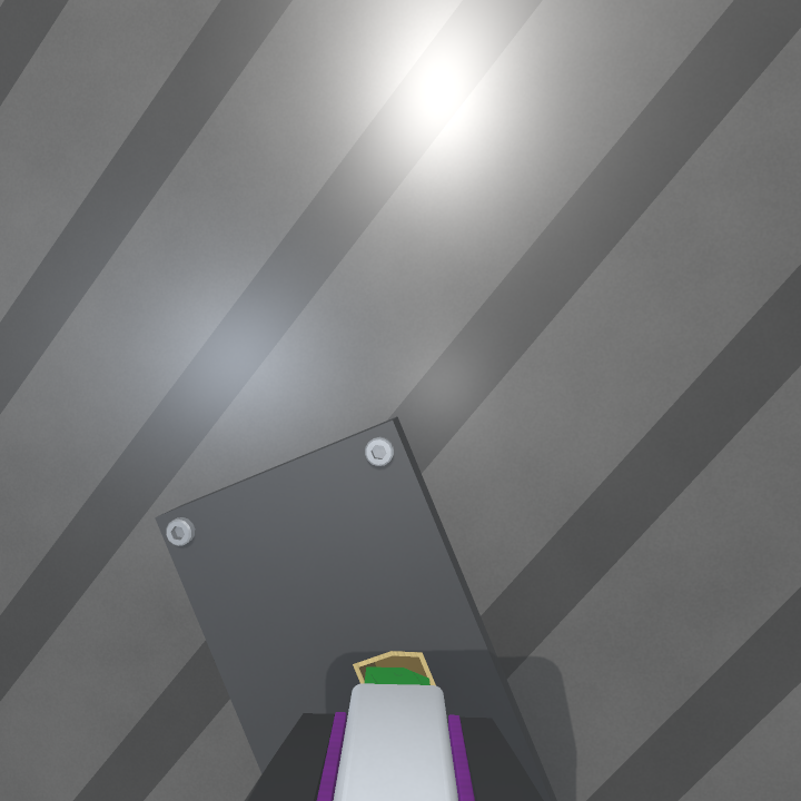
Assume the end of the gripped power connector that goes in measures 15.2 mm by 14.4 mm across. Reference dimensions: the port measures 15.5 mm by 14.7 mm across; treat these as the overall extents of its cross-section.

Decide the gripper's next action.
Tilt the gripped power connector's tail end 5° to the left and 3° away from the viewer, pivoting on its tip. Roll it 23° anticlockwise, as seen from its tail end. Then guide it straight in.
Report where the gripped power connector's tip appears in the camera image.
(397, 700)
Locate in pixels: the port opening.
(399, 687)
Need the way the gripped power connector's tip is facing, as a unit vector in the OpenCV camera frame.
[0.02, -0.01, 1.00]
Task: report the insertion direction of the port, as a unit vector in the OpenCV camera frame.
[0.11, -0.05, 0.99]
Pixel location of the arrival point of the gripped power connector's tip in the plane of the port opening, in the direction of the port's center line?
(399, 687)
